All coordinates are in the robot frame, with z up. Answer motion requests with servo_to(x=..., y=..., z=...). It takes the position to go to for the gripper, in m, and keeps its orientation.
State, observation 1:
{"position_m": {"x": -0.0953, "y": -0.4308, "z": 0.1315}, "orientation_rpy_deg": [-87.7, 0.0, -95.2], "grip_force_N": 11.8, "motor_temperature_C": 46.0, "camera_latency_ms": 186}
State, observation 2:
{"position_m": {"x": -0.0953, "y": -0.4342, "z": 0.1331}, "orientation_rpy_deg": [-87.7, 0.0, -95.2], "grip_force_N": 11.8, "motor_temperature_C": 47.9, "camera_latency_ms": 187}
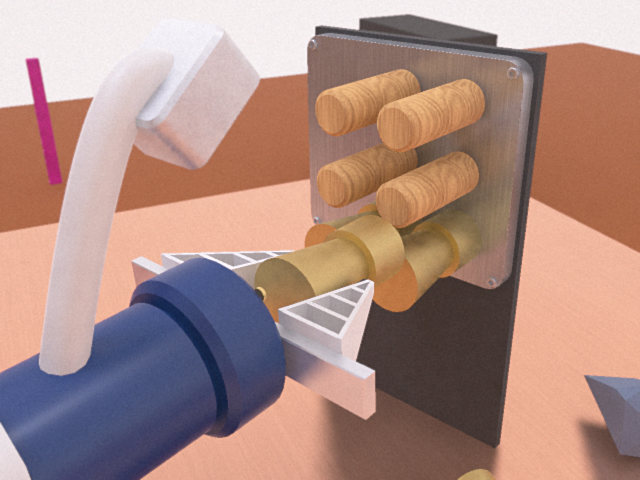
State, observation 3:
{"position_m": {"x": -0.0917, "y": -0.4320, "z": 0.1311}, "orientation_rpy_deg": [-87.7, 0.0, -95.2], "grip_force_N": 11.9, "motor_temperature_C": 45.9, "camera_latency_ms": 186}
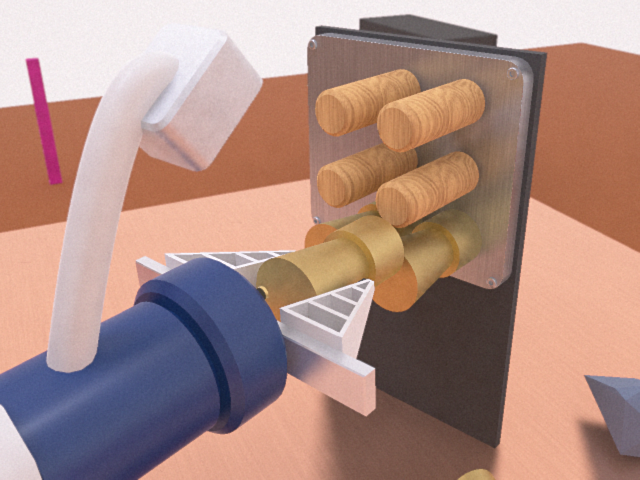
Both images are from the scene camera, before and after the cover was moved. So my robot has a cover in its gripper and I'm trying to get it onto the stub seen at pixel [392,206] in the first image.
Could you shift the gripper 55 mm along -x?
servo_to(x=-0.1467, y=-0.4320, z=0.1311)
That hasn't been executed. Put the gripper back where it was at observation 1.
servo_to(x=-0.0953, y=-0.4308, z=0.1315)
